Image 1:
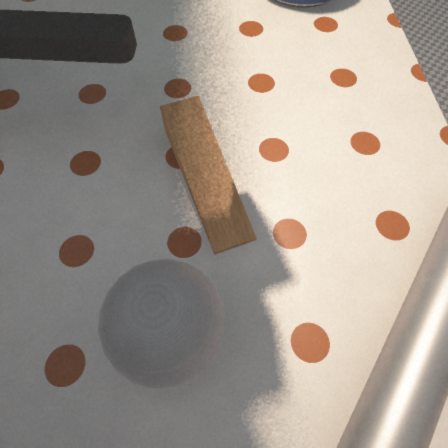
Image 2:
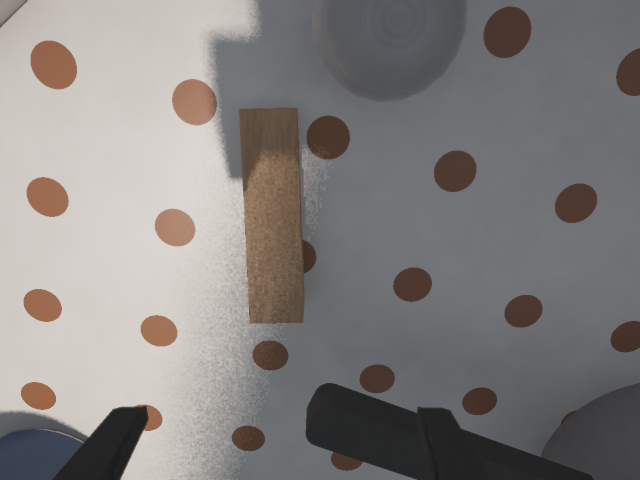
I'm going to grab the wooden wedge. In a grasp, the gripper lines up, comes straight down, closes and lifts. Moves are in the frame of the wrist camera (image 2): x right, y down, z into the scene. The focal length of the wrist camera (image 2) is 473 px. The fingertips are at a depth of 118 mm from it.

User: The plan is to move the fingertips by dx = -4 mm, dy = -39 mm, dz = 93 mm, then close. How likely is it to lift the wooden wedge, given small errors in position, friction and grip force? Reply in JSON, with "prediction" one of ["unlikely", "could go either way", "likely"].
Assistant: {"prediction": "likely"}

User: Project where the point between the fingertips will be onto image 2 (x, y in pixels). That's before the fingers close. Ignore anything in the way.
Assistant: [289, 249]

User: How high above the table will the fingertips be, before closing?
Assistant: 10 mm

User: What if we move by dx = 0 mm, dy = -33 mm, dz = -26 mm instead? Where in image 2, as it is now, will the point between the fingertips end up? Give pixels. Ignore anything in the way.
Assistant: [271, 290]

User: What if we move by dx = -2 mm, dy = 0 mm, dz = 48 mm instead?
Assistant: [286, 362]

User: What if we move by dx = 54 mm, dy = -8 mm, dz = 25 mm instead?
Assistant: [465, 355]
